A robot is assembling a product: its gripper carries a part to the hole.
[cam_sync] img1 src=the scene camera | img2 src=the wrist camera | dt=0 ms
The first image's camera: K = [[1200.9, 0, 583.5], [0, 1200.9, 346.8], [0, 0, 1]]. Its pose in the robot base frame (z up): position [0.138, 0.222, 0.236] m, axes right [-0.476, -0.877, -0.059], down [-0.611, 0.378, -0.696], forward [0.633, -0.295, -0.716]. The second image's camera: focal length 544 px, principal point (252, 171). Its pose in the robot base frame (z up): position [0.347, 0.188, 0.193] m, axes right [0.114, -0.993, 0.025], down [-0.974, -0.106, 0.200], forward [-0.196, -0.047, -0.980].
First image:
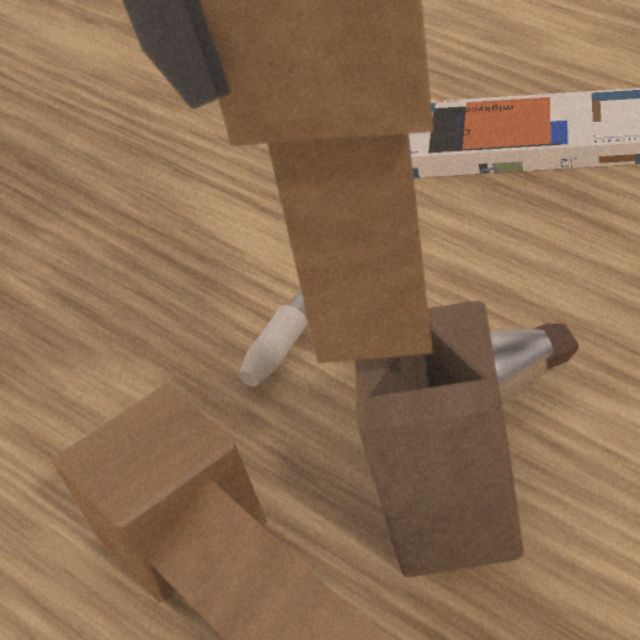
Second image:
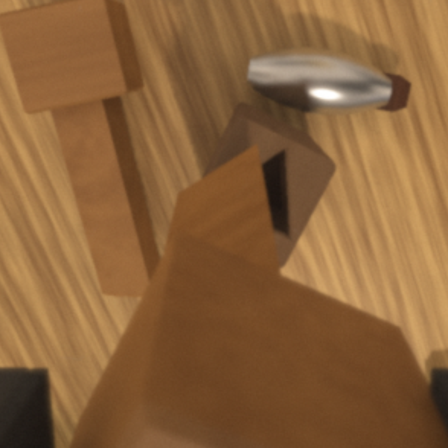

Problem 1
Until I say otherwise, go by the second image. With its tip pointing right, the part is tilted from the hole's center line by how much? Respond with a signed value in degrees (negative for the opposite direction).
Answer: -1.0
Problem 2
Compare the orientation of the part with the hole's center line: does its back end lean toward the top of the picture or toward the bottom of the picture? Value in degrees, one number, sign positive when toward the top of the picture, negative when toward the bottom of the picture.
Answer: -7.5
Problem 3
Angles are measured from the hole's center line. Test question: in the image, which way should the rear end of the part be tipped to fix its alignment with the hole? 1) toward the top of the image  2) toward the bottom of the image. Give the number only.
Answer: 1
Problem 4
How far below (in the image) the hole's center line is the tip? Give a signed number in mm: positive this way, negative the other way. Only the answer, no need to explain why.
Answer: -4.1
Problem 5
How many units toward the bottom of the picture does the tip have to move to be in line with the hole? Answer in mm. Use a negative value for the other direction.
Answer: +4.1
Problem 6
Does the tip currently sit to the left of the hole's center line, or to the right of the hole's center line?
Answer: left
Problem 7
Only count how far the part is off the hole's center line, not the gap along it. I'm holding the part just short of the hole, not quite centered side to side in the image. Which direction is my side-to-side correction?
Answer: Rightward.
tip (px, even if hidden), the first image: (375, 336)
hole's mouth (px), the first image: (424, 362)
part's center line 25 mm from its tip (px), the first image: (361, 253)
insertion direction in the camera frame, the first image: [0.06, 0.70, 0.72]
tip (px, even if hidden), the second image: (232, 188)
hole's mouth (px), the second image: (261, 195)
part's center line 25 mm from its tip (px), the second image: (233, 232)
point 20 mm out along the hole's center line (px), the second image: (265, 216)
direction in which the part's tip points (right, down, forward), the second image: [-0.04, -0.33, 0.94]
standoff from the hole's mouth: 9.3 mm
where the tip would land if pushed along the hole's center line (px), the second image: (232, 180)
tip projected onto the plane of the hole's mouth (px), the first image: (383, 367)
